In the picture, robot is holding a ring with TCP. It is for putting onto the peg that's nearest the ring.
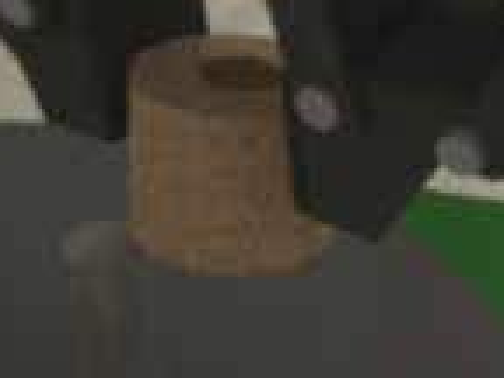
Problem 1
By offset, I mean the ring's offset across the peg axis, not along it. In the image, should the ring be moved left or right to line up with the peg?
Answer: Left
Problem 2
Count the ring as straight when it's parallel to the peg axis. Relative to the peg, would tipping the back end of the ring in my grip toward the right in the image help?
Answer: No
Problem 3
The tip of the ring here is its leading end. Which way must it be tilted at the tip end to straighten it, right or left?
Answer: right
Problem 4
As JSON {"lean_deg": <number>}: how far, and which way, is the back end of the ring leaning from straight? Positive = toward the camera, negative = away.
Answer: {"lean_deg": -8}
